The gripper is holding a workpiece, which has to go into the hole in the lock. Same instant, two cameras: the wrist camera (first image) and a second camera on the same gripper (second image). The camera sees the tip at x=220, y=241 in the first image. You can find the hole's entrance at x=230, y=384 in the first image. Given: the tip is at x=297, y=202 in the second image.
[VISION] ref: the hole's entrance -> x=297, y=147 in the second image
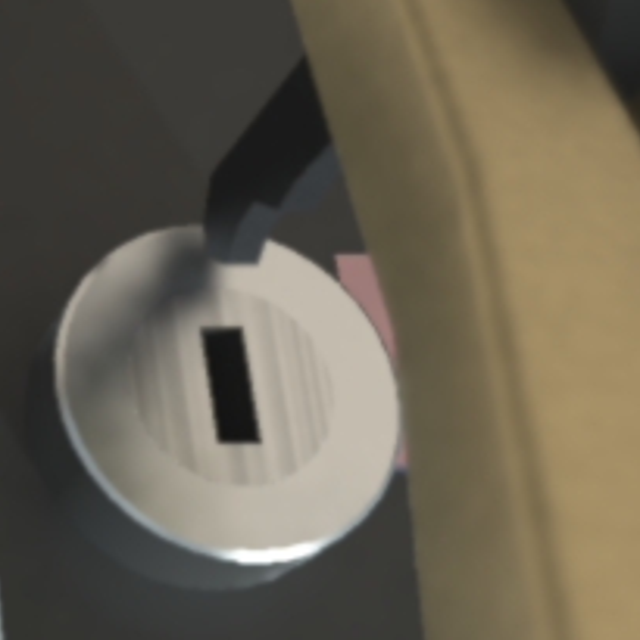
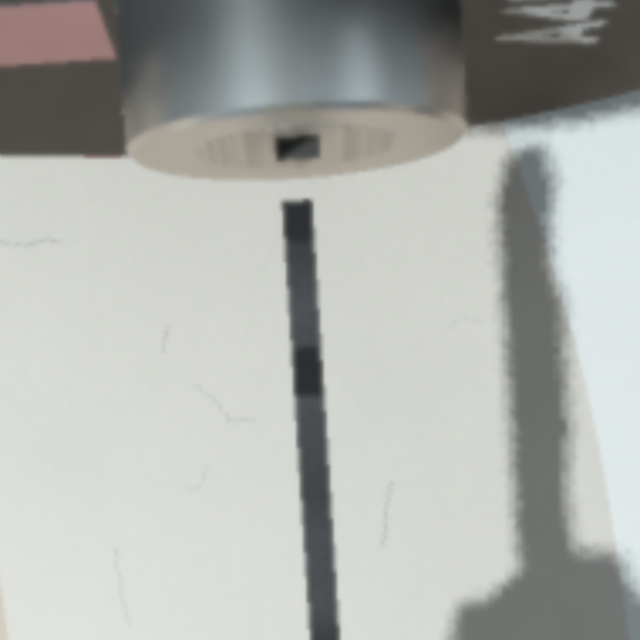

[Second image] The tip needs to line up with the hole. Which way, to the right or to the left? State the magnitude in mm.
0.2 mm right
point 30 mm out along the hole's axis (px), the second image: x=326, y=619
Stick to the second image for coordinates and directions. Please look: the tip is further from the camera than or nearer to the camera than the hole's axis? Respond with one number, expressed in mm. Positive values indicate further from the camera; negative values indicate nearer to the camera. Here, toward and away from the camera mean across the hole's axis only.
8.9
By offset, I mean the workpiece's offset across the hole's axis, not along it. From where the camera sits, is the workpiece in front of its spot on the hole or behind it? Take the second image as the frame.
behind
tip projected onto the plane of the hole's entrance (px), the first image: x=212, y=251
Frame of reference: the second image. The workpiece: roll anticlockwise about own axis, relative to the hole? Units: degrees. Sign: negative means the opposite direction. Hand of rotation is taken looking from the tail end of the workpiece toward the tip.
0
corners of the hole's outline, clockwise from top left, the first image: x=198, y=326, x=242, y=326, x=262, y=444, x=216, y=444
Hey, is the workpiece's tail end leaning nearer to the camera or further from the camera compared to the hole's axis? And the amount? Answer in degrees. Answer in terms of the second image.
0 degrees
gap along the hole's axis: 1.9 mm
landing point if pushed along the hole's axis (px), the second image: x=295, y=174
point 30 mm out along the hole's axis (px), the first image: x=407, y=215
